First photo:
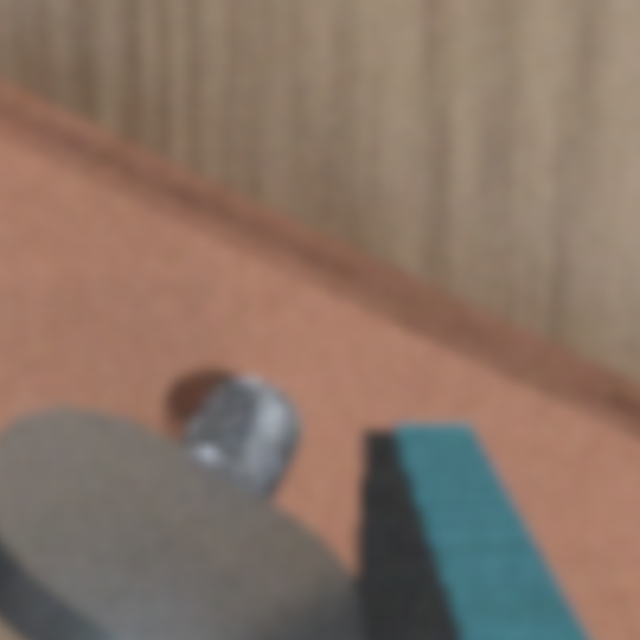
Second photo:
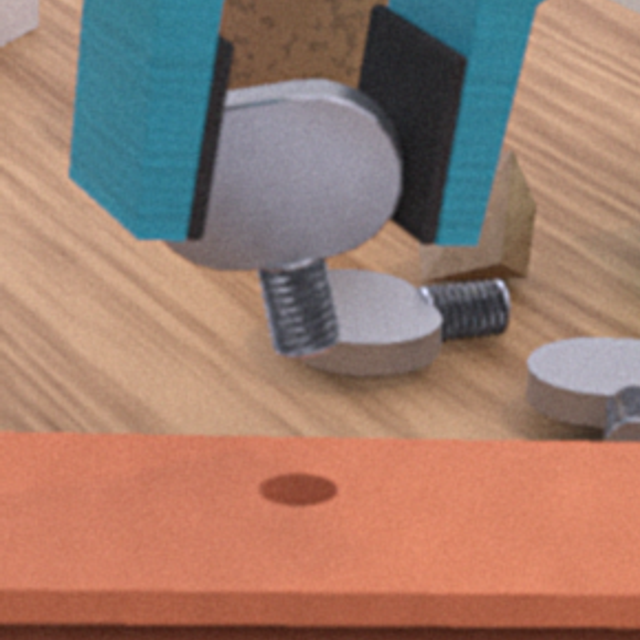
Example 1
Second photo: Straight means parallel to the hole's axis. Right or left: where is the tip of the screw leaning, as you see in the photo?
right
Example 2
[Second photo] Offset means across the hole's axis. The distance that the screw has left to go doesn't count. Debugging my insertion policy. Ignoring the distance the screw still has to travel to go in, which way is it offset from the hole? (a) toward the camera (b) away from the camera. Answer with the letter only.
b
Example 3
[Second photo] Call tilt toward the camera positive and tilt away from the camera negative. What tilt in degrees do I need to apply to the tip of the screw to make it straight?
+5°
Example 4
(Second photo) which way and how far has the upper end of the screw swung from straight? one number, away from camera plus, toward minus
-5°
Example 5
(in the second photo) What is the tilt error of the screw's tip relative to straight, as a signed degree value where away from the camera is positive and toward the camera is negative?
+5°
